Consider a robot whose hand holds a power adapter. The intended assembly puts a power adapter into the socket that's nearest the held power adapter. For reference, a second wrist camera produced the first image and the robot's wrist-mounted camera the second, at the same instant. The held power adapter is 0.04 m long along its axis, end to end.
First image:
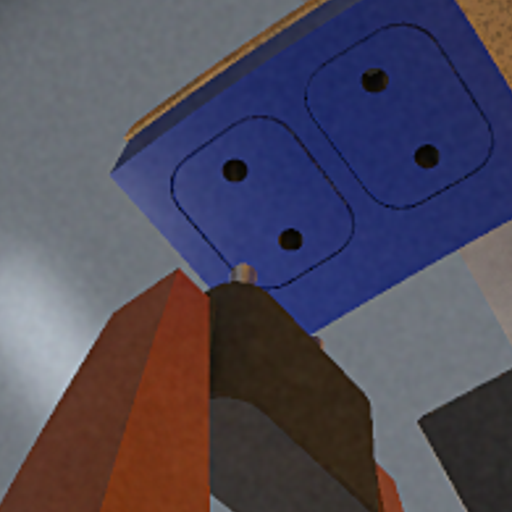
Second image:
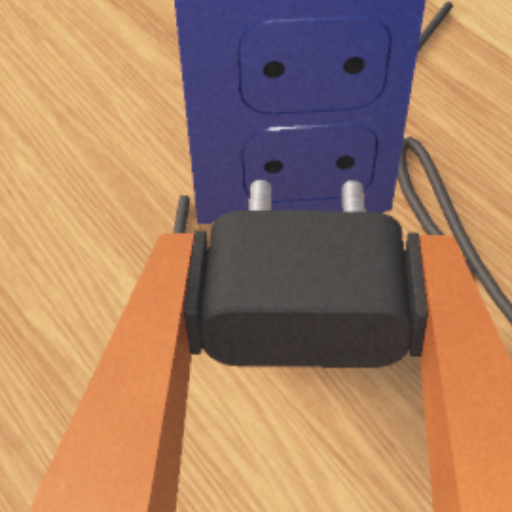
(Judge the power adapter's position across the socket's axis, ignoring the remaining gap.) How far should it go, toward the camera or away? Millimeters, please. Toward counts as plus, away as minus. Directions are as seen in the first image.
+4 mm
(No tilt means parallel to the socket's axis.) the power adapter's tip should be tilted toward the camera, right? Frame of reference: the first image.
no
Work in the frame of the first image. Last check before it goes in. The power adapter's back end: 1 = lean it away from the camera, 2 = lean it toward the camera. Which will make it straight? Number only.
2
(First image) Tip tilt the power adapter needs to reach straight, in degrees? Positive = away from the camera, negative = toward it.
+8°
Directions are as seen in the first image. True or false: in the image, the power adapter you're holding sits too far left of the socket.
False
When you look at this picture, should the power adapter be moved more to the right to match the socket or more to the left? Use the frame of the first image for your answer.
left
